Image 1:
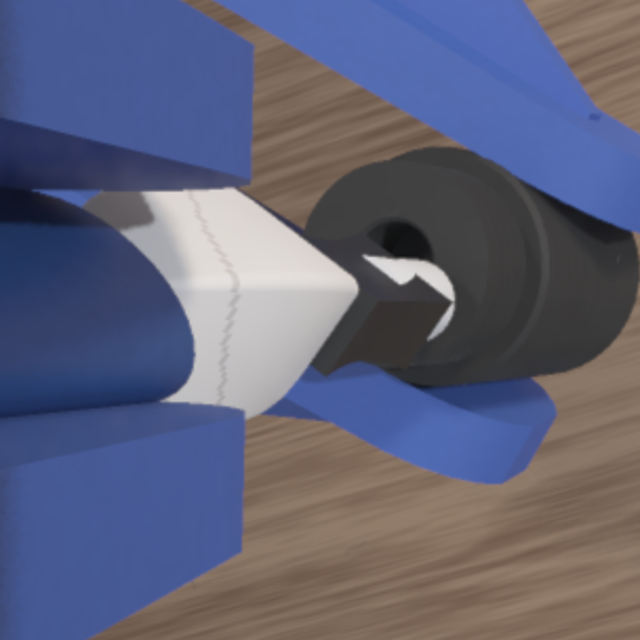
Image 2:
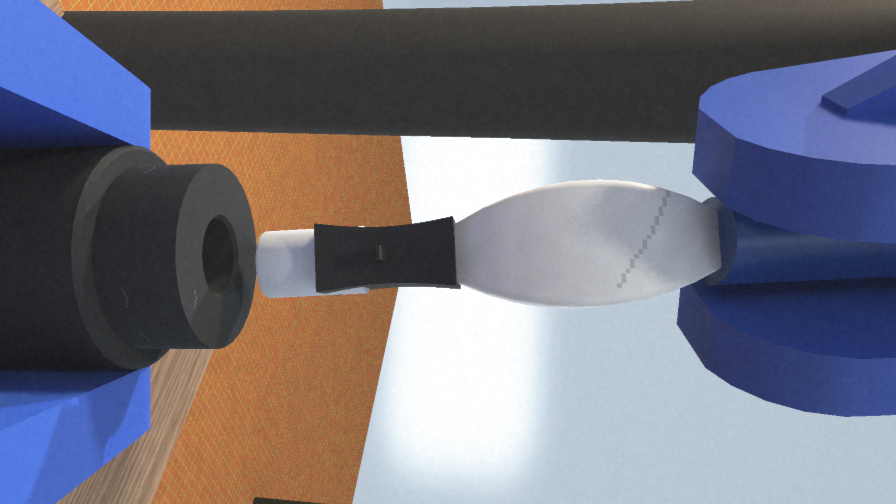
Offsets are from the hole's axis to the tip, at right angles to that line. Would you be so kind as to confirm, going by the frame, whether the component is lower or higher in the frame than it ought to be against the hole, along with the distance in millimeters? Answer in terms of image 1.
Lower, 2 mm
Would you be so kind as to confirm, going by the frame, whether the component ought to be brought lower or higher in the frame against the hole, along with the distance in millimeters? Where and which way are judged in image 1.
Higher, 2 mm
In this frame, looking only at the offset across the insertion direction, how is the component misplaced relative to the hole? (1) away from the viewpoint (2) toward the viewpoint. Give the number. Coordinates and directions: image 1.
2
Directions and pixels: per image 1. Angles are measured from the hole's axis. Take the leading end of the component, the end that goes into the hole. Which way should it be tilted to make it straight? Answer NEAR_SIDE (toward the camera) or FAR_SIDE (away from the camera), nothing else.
NEAR_SIDE
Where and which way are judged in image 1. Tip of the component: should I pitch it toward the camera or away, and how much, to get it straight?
Toward, 4°
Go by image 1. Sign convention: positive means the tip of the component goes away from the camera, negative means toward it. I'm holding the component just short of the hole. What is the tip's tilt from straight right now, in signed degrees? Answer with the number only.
4
